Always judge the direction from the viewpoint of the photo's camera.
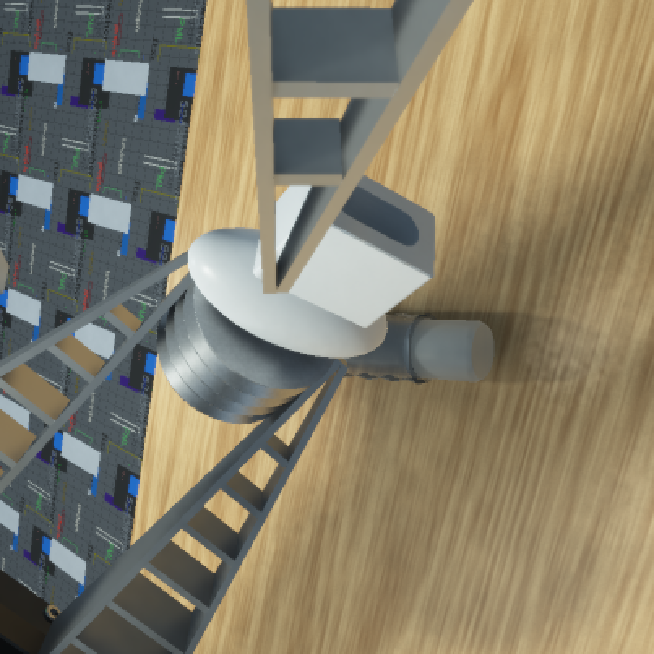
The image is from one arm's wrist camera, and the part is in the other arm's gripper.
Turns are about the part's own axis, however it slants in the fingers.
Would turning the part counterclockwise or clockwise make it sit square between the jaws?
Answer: clockwise
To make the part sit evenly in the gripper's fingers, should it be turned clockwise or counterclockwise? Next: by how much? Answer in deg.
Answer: clockwise, 19°
